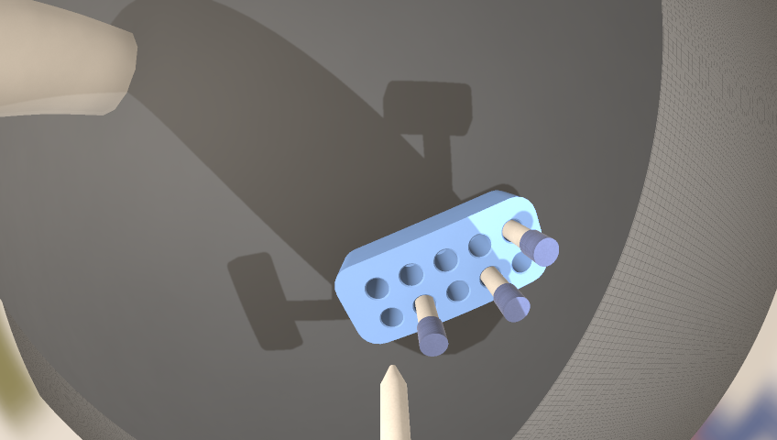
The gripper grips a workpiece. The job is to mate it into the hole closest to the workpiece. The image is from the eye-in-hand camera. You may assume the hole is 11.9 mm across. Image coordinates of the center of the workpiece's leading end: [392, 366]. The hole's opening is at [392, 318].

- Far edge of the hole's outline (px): [392, 327]
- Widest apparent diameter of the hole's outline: 22 px
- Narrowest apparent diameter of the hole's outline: 19 px
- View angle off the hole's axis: 30.7 degrees
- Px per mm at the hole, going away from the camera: 1.6
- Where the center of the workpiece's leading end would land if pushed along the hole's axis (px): [392, 313]
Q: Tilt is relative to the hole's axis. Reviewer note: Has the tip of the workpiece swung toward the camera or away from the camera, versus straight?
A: The tip has swung 16.9° toward the camera.
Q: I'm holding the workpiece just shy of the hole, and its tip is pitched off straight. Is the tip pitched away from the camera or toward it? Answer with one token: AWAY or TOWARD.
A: TOWARD
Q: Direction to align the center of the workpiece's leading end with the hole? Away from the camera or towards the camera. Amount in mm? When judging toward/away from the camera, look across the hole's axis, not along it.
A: Away, 3.2 mm
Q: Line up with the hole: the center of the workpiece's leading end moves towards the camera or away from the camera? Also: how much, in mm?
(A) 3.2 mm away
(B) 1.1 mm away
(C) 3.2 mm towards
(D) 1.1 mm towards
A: A
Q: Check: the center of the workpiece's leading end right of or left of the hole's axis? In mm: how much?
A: Right, 0.1 mm
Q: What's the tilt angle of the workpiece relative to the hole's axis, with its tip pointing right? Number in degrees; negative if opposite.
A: -1.6
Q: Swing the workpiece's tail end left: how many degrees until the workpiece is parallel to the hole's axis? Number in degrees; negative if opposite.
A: 1.6
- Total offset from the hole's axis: 3.2 mm
